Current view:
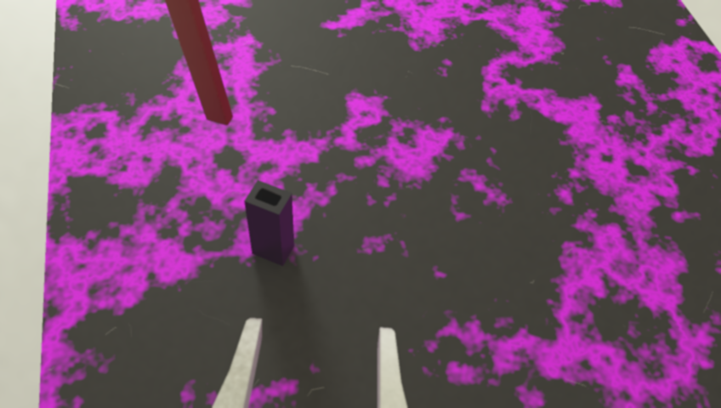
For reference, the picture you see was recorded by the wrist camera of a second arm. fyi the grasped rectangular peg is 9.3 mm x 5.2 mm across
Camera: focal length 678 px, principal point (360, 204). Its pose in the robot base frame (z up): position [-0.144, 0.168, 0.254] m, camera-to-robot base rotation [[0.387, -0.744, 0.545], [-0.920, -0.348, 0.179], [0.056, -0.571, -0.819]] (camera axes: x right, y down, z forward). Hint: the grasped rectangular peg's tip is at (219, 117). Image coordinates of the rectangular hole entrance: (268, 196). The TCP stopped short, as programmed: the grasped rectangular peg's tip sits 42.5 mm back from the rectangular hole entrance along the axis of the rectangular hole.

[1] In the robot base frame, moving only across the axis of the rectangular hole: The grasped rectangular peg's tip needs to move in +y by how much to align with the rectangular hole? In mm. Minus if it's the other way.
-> -16.7

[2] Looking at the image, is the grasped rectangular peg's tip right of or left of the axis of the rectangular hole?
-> left

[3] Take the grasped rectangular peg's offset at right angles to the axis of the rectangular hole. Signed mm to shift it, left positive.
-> -14.6 mm

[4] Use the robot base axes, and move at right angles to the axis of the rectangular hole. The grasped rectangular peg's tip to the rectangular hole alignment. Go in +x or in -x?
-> +x

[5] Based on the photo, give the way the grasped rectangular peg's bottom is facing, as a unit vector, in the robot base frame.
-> [0.07, -0.07, -1.00]

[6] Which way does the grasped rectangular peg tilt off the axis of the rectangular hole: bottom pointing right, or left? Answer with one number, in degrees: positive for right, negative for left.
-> 5.5

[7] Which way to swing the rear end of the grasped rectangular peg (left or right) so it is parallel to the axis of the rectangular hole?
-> right

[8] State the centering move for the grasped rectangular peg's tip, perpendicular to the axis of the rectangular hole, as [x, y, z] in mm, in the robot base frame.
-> [1.4, -16.7, 0.0]

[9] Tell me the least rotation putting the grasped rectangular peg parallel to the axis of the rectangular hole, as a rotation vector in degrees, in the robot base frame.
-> [4, 4, 0]

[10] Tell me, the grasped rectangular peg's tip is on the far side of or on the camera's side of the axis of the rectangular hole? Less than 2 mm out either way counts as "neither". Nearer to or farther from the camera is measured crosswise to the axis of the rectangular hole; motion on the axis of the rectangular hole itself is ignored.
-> far side

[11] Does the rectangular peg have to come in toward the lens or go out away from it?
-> in

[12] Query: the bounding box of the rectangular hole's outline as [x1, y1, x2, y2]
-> [254, 187, 282, 206]

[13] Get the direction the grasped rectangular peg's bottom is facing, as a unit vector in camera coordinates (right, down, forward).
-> [0.03, 0.54, 0.84]

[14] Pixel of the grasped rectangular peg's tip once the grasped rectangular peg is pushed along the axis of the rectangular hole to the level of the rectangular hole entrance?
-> (231, 185)
